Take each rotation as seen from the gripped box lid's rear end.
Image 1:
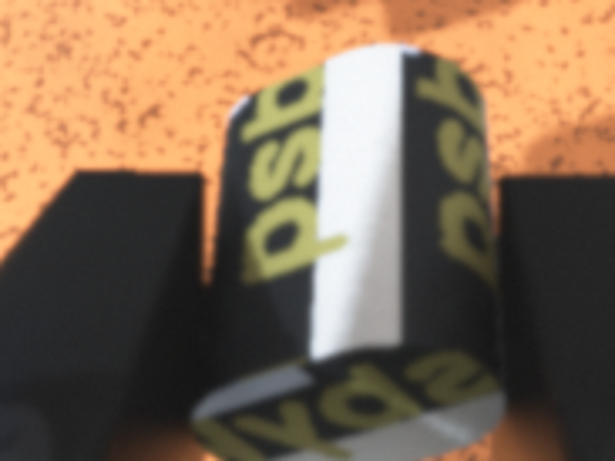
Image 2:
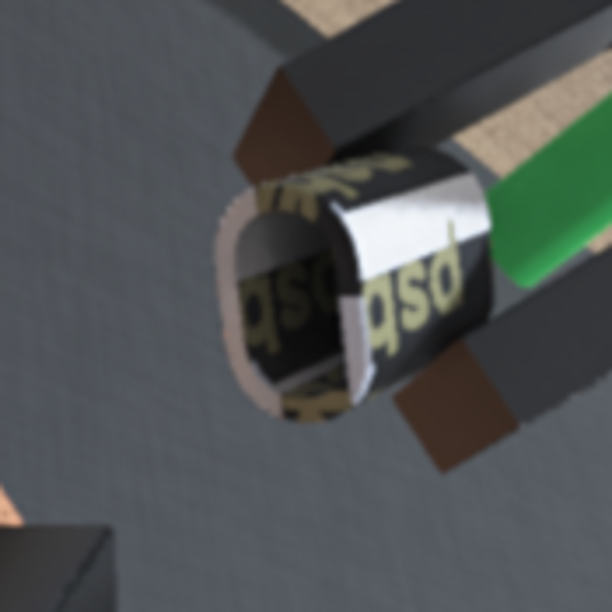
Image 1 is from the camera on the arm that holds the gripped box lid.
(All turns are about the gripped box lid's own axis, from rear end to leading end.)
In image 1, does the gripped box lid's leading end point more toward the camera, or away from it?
away
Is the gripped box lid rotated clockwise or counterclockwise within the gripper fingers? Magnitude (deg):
counterclockwise, 32°
